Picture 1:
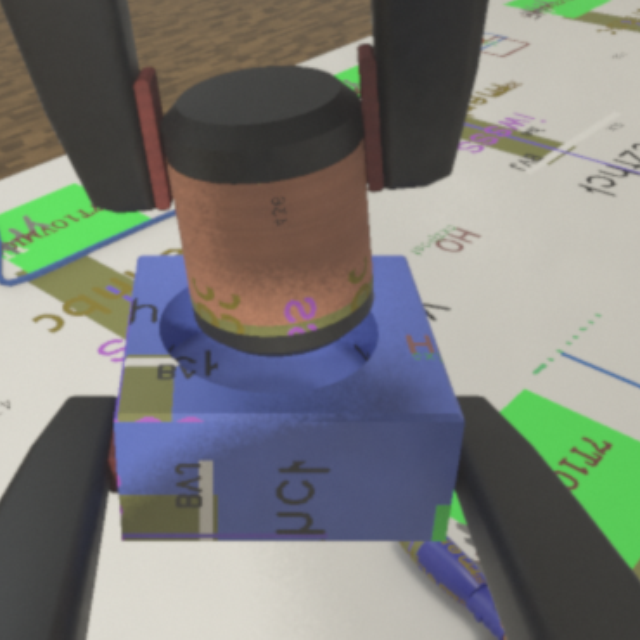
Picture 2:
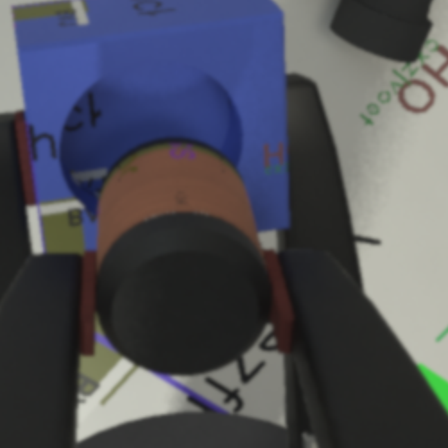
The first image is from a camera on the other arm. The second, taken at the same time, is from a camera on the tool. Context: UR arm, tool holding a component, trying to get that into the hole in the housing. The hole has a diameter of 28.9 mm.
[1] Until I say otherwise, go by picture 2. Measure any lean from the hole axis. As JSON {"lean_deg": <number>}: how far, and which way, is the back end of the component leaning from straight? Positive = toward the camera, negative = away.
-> {"lean_deg": 2.8}
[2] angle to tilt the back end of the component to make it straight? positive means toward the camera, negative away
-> -2.8°
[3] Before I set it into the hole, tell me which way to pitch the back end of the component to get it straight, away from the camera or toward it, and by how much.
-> Away from the camera by 2.8°
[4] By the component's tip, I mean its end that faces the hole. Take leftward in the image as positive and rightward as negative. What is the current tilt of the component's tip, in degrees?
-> -7.3°
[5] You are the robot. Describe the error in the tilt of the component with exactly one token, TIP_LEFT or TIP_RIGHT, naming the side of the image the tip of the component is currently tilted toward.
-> TIP_RIGHT
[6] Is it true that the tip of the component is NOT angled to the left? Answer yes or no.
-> yes
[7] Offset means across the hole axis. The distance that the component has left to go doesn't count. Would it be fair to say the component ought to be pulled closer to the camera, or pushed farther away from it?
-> pulled
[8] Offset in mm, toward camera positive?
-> -6.1 mm
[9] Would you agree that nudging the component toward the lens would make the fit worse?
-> No
